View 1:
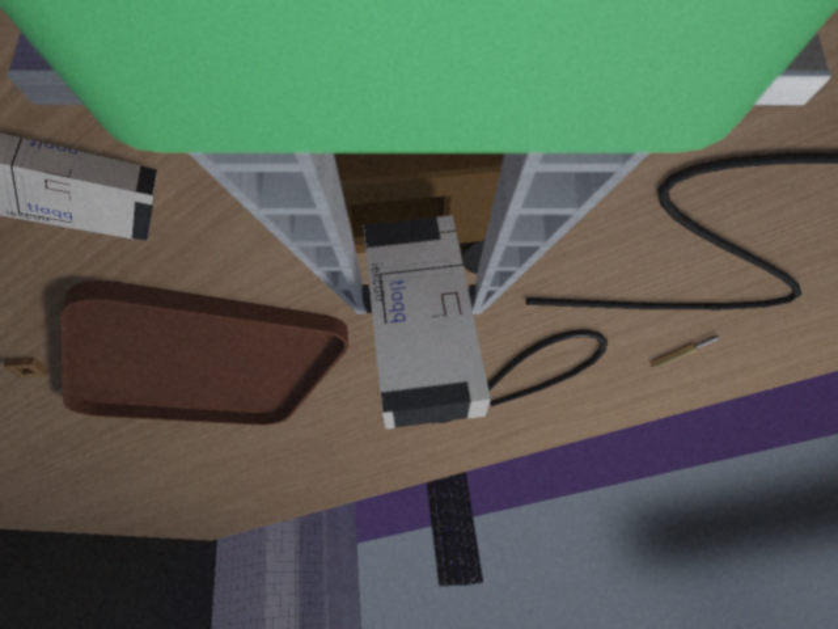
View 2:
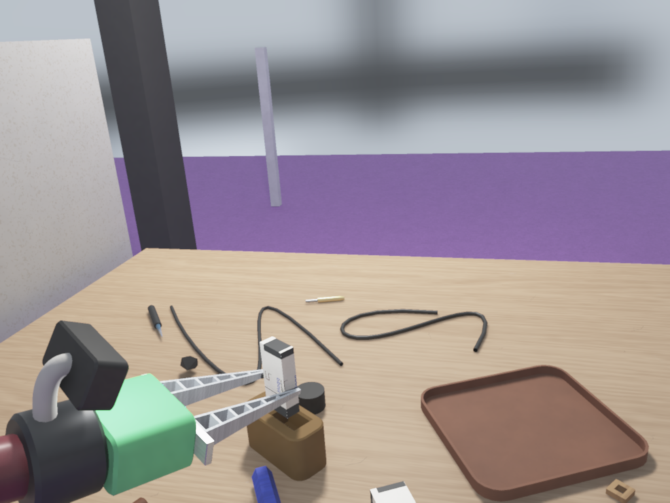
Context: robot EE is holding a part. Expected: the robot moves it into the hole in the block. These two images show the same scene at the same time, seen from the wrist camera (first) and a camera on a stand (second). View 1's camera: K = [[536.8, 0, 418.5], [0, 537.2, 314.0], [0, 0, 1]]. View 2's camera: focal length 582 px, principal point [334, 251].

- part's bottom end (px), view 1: [408, 233]
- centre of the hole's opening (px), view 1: [397, 221]
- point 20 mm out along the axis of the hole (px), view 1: [403, 267]
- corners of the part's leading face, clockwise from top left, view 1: [363, 225], [452, 215], [450, 241], [367, 250]
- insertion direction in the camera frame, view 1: [-0.12, -0.86, 0.50]
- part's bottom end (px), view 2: [283, 408]
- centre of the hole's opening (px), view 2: [290, 416]
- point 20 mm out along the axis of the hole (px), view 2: [288, 397]
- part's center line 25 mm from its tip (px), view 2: [280, 384]
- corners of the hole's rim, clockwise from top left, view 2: [271, 413], [286, 404], [309, 419], [294, 428]
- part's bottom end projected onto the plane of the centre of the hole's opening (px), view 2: [284, 417]
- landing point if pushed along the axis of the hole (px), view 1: [405, 212]
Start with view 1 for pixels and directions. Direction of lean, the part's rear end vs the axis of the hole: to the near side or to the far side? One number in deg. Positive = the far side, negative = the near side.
1
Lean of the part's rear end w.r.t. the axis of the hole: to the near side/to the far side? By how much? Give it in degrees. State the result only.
far side, 1 degree
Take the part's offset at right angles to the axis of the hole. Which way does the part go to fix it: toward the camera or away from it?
Away from the camera, 4.4 mm.
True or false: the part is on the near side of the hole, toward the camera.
True
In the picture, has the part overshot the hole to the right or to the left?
It has overshot to the right.
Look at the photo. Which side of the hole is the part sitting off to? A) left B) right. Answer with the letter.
B
